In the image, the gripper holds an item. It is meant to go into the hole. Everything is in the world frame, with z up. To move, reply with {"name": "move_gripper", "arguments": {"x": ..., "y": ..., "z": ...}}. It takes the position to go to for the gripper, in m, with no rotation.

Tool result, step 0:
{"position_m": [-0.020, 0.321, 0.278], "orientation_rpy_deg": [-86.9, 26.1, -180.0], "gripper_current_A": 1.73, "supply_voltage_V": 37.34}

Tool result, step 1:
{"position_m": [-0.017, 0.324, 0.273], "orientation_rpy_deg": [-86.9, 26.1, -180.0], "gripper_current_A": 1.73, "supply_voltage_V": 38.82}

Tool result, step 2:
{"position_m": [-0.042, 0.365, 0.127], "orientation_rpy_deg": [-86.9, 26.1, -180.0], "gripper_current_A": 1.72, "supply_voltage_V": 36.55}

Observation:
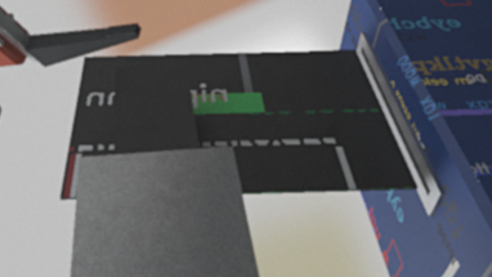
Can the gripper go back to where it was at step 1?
{"name": "move_gripper", "arguments": {"x": -0.017, "y": 0.324, "z": 0.273}}
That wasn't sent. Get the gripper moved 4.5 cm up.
{"name": "move_gripper", "arguments": {"x": -0.042, "y": 0.365, "z": 0.172}}
